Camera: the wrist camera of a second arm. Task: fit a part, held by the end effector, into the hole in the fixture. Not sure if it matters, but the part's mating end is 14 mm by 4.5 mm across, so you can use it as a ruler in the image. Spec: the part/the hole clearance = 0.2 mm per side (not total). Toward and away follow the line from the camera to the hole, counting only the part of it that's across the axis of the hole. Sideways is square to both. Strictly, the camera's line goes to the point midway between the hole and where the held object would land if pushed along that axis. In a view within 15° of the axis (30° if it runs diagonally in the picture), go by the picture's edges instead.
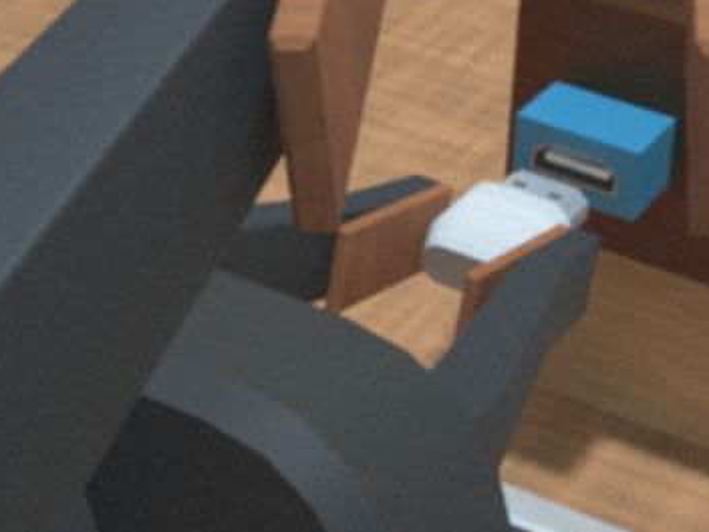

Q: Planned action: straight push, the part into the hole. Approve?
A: Yes. It's lined up and straight, so slide it straight in.

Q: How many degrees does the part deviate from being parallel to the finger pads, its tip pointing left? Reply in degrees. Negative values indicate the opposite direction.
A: 0
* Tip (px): [549, 190]
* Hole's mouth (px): [574, 167]
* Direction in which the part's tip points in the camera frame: [0.40, -0.34, 0.85]
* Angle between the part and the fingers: 14 degrees
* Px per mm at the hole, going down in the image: 6.3
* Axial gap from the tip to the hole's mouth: 8.6 mm
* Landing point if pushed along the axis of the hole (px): [574, 167]
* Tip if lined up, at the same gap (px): [549, 190]
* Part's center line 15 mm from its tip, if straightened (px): [501, 234]
